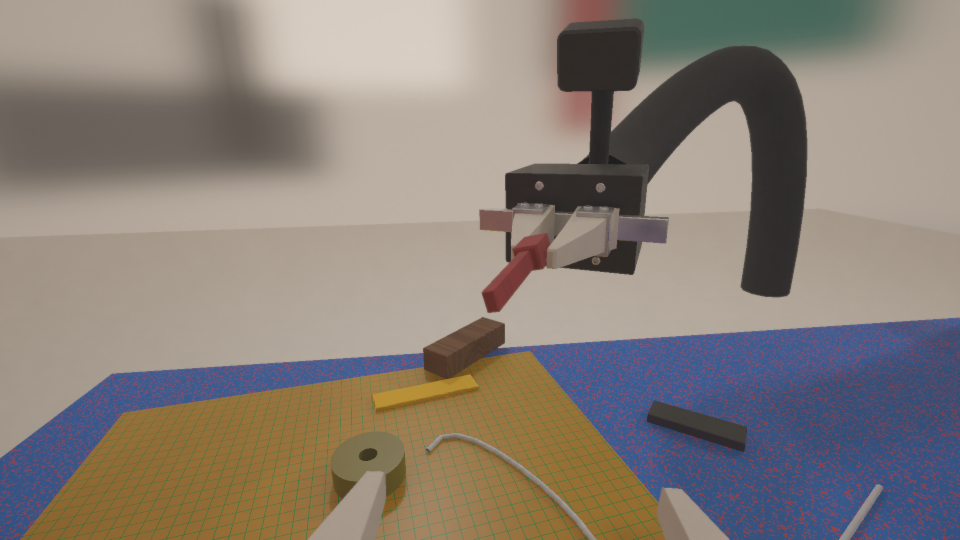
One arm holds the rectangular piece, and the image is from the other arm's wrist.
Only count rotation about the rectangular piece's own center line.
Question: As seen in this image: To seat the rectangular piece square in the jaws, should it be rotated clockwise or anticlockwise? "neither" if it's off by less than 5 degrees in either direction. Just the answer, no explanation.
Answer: clockwise
